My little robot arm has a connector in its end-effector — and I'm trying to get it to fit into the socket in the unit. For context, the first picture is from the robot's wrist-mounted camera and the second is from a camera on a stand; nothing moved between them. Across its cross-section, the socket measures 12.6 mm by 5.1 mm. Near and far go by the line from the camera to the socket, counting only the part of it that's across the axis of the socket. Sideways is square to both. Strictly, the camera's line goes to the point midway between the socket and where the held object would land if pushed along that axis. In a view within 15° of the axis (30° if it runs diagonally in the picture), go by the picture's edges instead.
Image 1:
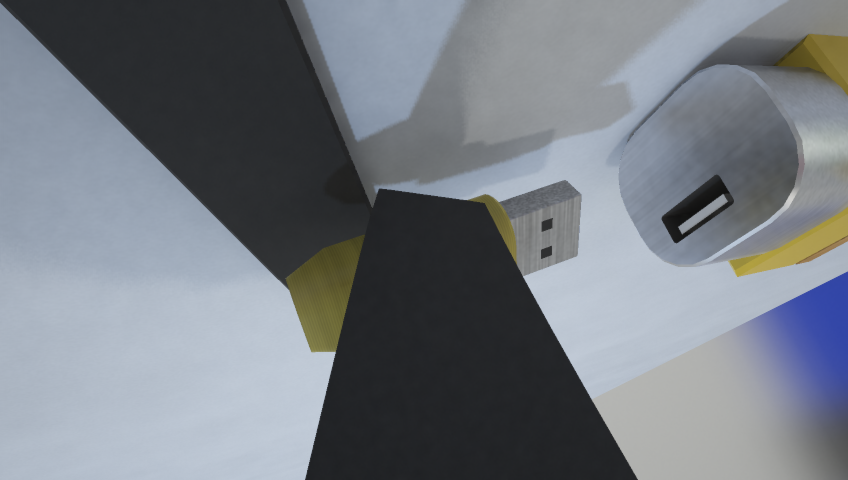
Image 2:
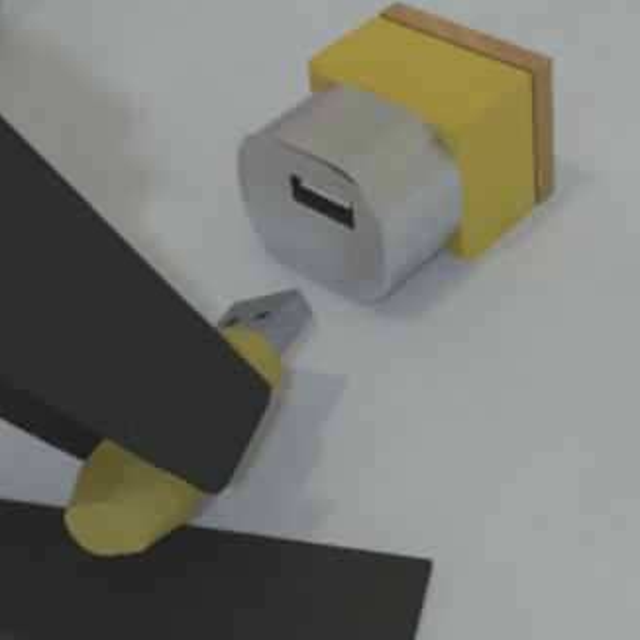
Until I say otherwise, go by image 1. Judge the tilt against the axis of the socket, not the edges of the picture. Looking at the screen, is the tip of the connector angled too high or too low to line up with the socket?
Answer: Too high

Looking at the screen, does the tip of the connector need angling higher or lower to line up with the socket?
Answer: Lower

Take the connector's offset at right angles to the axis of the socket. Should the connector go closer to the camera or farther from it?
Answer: Closer

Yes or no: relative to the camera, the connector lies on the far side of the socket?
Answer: Yes

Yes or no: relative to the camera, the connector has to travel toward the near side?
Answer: Yes

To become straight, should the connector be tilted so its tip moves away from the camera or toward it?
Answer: It should be tilted so its tip moves away from the camera.

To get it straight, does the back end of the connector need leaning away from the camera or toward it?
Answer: Toward the camera

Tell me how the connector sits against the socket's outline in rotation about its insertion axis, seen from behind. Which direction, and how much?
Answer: Counterclockwise, 27 degrees

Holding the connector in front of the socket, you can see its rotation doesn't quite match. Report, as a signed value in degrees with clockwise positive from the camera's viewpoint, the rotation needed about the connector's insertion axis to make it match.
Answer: +27 degrees

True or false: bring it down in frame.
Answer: True

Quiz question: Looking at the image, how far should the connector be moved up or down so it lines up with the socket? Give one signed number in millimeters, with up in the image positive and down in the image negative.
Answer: -1 mm

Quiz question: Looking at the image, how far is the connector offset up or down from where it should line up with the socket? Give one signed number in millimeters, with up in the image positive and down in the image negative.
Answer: +1 mm
